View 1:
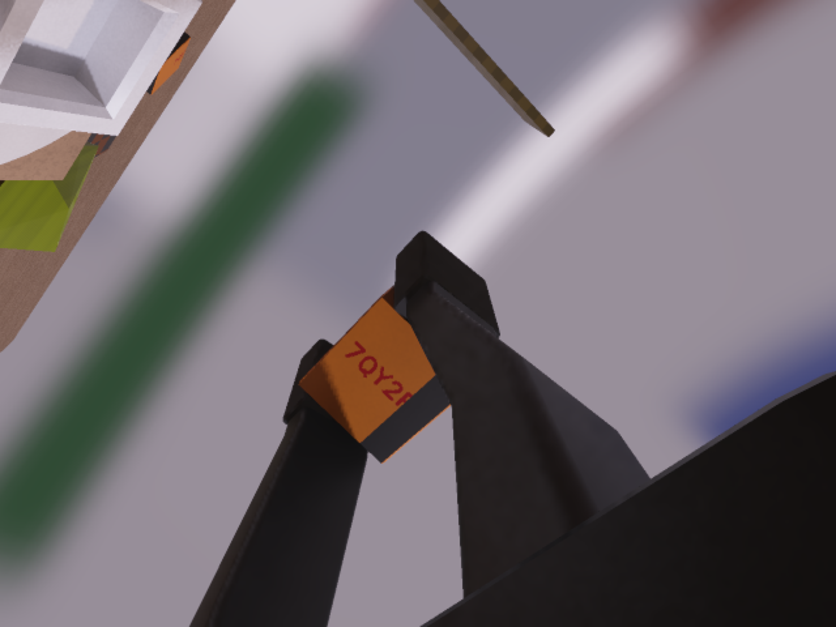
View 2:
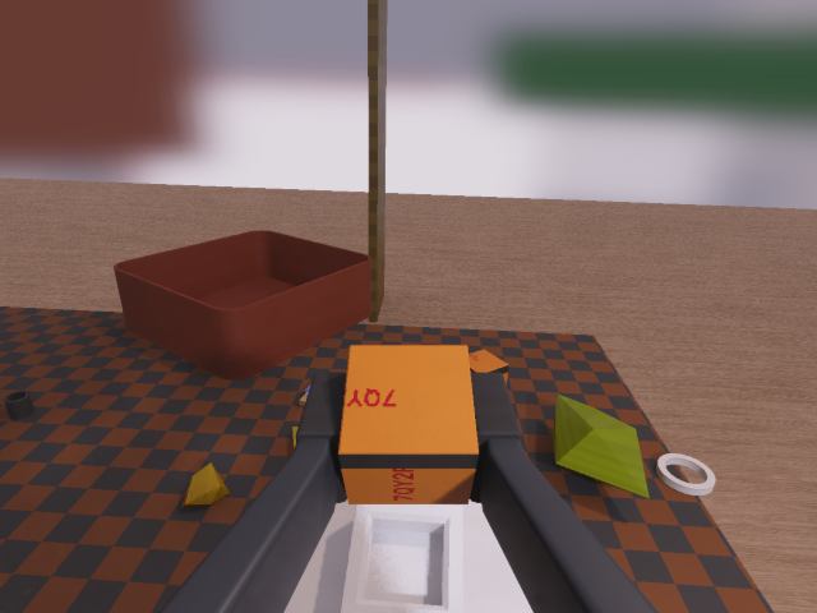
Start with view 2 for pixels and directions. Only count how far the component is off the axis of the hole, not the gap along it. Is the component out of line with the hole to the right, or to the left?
right
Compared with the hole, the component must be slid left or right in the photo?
Left
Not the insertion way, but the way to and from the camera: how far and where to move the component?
0.8 mm farther from the camera
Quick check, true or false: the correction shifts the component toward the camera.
False
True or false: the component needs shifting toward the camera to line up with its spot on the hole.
False
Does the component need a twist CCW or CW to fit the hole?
It needs a 4° twist CW.
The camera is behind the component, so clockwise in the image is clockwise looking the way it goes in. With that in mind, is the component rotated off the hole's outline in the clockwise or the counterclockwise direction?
It's rotated off in the counterclockwise direction.
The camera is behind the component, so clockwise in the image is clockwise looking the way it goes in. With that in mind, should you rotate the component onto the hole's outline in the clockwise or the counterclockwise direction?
Rotate it in the clockwise direction.
